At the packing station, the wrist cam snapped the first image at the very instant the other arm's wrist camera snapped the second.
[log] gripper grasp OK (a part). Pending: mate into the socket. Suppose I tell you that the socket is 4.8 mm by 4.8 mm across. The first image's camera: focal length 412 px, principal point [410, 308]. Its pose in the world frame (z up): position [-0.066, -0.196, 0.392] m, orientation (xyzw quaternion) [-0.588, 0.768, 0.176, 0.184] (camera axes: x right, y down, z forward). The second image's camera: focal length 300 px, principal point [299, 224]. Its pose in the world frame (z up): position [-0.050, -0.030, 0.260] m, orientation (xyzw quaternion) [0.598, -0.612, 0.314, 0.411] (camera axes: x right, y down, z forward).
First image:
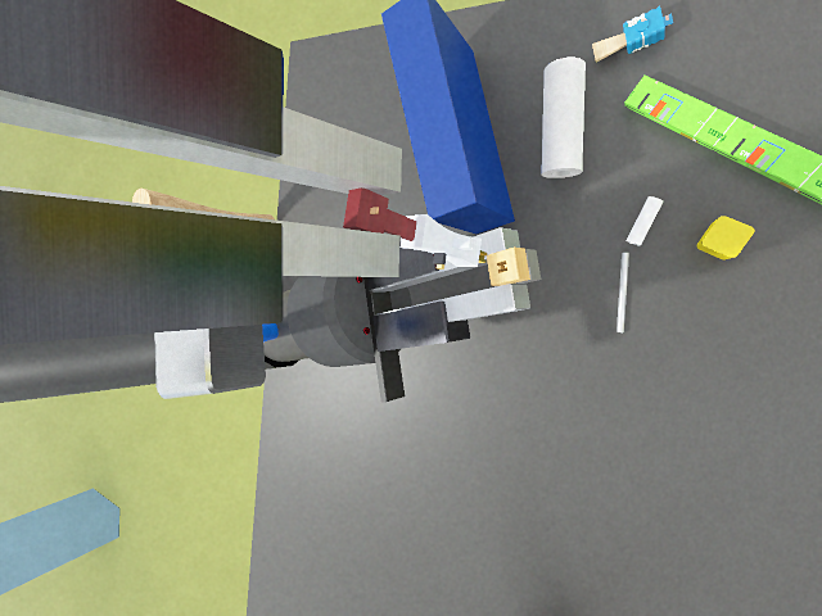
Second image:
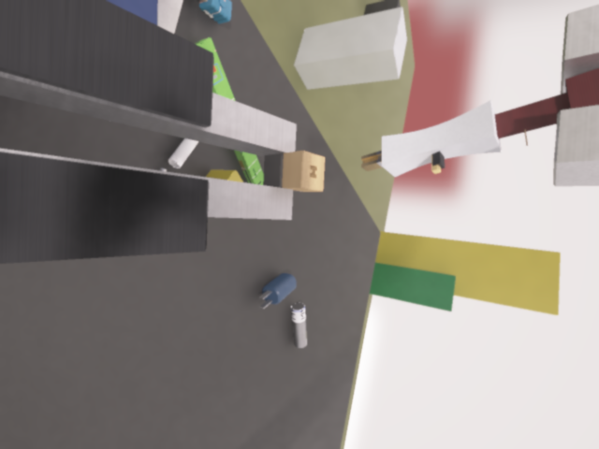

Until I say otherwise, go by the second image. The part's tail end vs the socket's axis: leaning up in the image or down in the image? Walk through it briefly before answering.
Tip at [363, 164]
50 mm back along its center line: [529, 117]
If it were straight, that would be at [530, 150]
The difference has a component of 34.1 px up in the image
At about 3.85 px/mm, that's 34.1 / 3.85 = 8.9 mm
Its tail end leans asin(8.9 / 50) = 10° that way, so its tip points down in the image
Answer: up

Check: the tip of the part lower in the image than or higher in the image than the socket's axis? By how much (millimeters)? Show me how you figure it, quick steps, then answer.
Tip at [363, 164], socket at [313, 171]
Gap along the axis ≈ 21.1 mm
Pushed straight in, it lands at [319, 167]
Its miss has a component of 3.8 px up in the image
Scale that way ≈ 2.43 px/mm
Offset = 3.8 / 2.43 = 1.6 mm
Answer: higher, 1.6 mm

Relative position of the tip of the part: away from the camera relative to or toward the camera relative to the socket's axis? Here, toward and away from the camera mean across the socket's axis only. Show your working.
The second image: tip at [363, 164], socket at [313, 171]
The first image: tip at [482, 258], socket at [502, 266]
Let g be the gap along the axis, d the offset away from the second image's camera, and s the offset downward in the second image
s ≈ -1.6 mm
In the second image it looks 19.0 mm out along the axis: 0.79 g + 0.61 d = 19.0
In the first image it looks 8.2 mm out along the axis: 0.5 g - 0.77 d - 0.39 s = 8.2
Solving: g = 21.1 mm, d = 3.8 mm
Answer: away
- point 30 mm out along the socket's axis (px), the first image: [464, 264]
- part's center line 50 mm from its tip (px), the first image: [397, 225]
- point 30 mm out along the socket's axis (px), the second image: [381, 167]
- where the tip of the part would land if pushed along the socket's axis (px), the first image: [507, 260]
